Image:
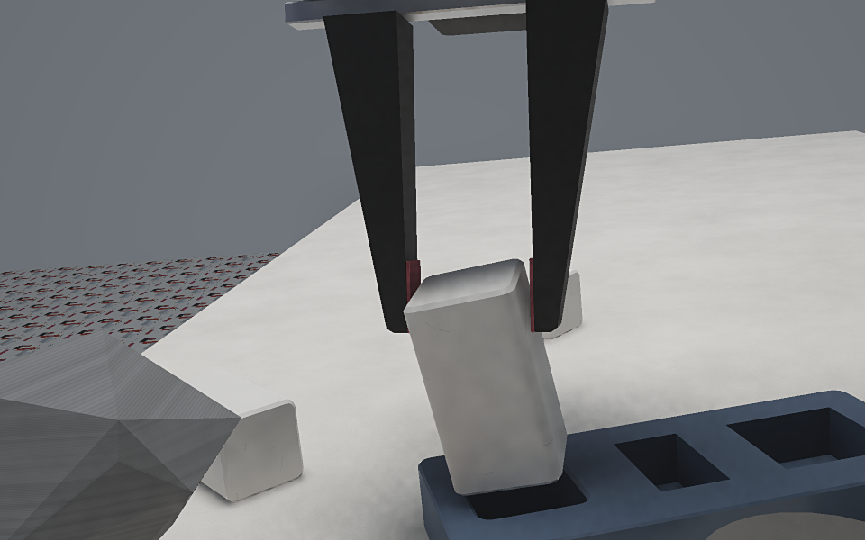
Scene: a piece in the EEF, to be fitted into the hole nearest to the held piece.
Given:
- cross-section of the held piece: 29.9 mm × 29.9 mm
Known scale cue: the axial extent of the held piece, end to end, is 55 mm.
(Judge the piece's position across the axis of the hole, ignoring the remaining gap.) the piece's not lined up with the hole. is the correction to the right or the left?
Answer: to the right
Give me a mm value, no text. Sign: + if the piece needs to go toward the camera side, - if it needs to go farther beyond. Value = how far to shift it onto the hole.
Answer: 1.7
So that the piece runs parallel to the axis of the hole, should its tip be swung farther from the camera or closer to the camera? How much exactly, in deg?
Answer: Closer, 2°
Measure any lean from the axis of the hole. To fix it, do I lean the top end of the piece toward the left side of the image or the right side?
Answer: Right side
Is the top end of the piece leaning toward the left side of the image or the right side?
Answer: Left side
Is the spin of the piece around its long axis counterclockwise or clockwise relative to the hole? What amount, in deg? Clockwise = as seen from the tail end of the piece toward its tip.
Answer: Clockwise, 22°
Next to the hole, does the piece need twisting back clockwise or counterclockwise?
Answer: counterclockwise
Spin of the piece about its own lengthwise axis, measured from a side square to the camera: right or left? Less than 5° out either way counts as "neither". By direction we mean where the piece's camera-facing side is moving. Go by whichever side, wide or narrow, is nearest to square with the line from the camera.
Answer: Left
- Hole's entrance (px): [520, 486]
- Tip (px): [513, 465]
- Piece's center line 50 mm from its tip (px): [468, 299]
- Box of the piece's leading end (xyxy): [458, 435, 564, 496]
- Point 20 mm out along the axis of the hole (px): [515, 419]
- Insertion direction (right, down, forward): [0.10, 0.97, 0.21]
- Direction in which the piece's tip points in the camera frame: [0.26, 0.94, 0.24]
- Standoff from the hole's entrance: 5.8 mm
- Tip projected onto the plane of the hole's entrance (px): [515, 484]
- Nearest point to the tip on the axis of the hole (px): [519, 467]
